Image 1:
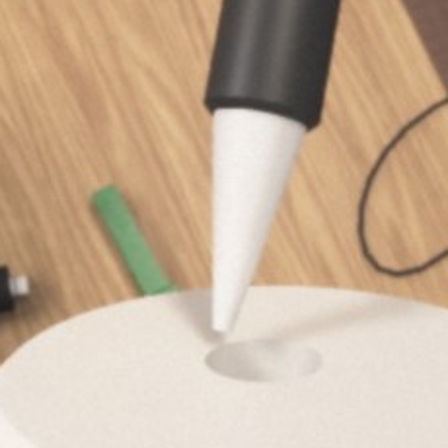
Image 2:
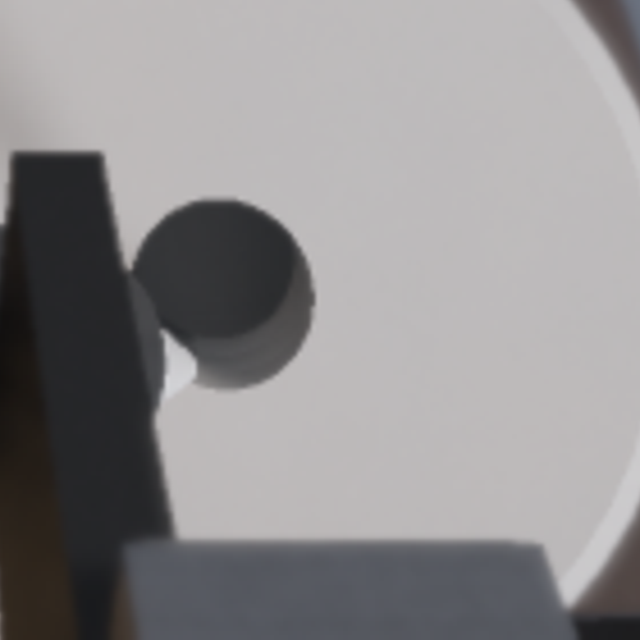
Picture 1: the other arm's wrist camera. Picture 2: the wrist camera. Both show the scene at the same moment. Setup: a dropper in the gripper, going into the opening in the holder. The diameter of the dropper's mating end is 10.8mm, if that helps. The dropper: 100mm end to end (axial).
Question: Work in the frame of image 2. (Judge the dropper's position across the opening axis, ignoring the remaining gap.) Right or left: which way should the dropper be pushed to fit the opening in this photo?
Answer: It should be pushed to the right.
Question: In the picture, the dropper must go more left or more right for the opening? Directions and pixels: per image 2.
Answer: More right
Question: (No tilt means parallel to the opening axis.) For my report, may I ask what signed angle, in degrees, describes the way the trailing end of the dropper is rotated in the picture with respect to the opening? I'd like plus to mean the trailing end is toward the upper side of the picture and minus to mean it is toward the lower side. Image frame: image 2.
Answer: +9°
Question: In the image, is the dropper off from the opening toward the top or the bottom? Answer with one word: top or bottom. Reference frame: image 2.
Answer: bottom
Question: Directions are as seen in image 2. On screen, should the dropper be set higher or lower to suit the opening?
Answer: higher
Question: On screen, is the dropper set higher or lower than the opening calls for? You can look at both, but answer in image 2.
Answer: lower
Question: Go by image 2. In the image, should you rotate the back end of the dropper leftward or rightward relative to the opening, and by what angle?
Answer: Rightward, 17°
